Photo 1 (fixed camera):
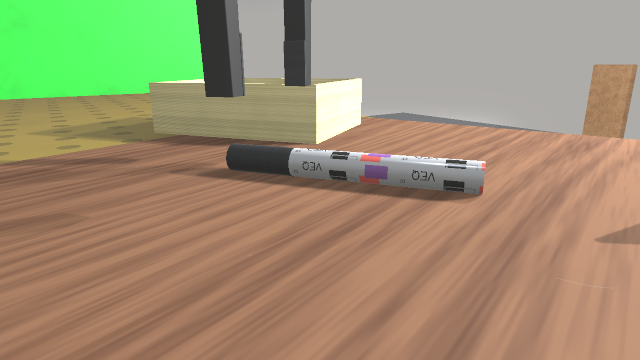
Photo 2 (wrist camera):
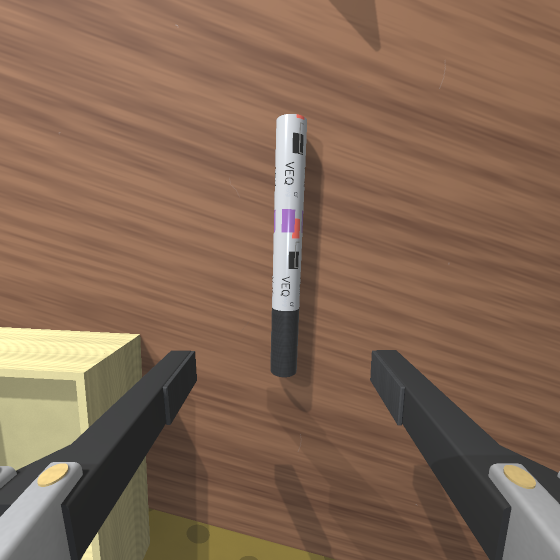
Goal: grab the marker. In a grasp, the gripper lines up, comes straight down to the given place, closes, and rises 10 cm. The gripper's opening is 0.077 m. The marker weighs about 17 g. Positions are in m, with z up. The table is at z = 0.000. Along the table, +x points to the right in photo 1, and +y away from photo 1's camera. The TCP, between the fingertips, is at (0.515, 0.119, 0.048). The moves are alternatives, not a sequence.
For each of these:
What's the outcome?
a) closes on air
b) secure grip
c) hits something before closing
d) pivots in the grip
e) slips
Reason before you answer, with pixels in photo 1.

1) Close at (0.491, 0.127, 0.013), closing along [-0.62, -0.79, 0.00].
Open fingertips: (175, 159) and (277, 138)
Their height above the table: 0.013 m
Way in: clear.
The fingers overlap it by 0.003 m from their tips.
They meet a corner or a slope.
That's too steep for friction to hold.
Answer: e

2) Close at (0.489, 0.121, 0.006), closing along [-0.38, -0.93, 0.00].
Open fingertips: (183, 179) and (260, 150)
Their height above the table: 0.006 m
Way in: clear.
The fingers overlap it by 0.010 m from their tips.
Width at the pads: 0.016 m
Once gripped, the pads press on it head-on.
Weight: about 17 g
Center of mass: (344, 166), 0.068 m horizontally from the middle of where it's gripped
The pads can hold that.
Answer: b
